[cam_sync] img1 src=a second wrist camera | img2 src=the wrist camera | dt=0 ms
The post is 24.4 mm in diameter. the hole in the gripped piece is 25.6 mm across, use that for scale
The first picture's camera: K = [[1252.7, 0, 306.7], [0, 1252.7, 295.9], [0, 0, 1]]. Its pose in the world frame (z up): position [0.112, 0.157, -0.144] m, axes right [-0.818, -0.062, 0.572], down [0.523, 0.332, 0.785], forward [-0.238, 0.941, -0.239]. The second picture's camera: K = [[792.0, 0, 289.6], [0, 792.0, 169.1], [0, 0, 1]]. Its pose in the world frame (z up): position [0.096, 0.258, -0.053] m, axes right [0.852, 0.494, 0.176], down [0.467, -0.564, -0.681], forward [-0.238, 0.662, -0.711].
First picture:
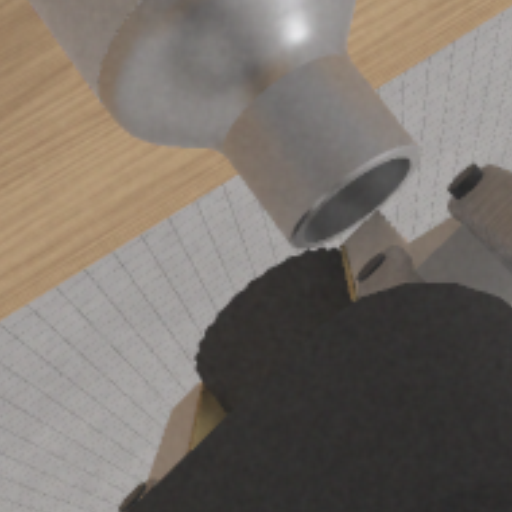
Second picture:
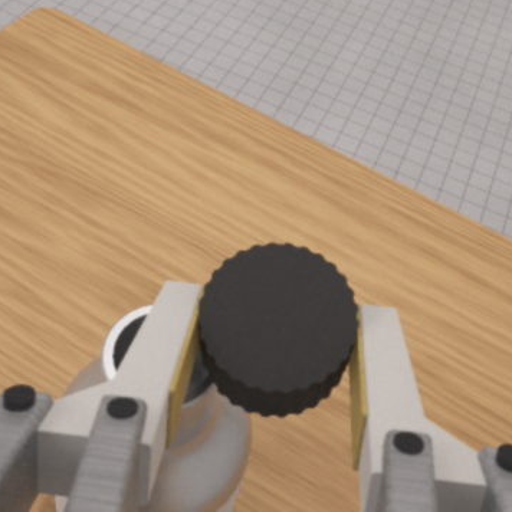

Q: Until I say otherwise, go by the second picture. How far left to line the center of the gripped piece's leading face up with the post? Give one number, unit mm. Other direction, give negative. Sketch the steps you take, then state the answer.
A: Leading end at [275, 342], post at [163, 353]
Gap along the axis ≈ 5.3 mm
Pushed straight on, it lands at [271, 356]
Its miss has a component of 106.0 px right
Scale that way ≈ 4.93 px/mm
Offset = 106.0 / 4.93 = 21.5 mm
Answer: 21.5
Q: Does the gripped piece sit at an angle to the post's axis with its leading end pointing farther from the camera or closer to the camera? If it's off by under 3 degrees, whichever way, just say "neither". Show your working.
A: Leading end at [275, 342]
10 mm back along its center line: [277, 322]
If it were straight, that would be at [283, 315]
The difference has a component of 7.9 px closer to the camera
At about 4.42 px/mm, that's 7.9 / 4.42 = 1.8 mm
Its tail end leans asin(1.8 / 10) = 10° that way, so its leading end points farther from the camera
Answer: farther
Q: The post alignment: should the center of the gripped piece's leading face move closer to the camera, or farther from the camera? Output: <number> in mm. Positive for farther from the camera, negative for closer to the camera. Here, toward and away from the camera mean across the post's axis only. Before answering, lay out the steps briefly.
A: The second picture: leading end at [275, 342], post at [163, 353]
The first picture: leading end at [275, 317], post at [357, 200]
Let g be the gap along the axis, d the offset away from the second picture's camera, and s the offset to the right in the second picture
s ≈ 21.5 mm
In the second picture it looks 4.0 mm out along the axis: 0.5 g + 0.86 d - 0.11 s = 4.0
In the first picture it looks 6.7 mm out along the axis: 0.96 g + 0.27 d + 0.02 s = 6.7
Solving: g = 5.3 mm, d = 4.3 mm
Answer: -4.3
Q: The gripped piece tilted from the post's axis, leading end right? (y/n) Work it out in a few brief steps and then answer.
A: Leading end at [275, 342]
10 mm back along its center line: [277, 322]
If it were straight, that would be at [283, 315]
The difference has a component of 4.8 px left
At about 5.22 px/mm, that's 4.8 / 5.22 = 0.9 mm
Its tail end leans asin(0.9 / 10) = 5° that way, so its leading end points right
Answer: yes
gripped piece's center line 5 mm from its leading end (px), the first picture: [294, 340]
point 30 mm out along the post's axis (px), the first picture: [477, 359]
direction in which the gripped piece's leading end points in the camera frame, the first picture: [-0.58, -0.70, 0.42]
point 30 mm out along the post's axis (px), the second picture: [174, 264]
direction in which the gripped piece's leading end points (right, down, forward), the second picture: [-0.06, 0.56, 0.83]
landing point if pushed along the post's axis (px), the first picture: [256, 290]
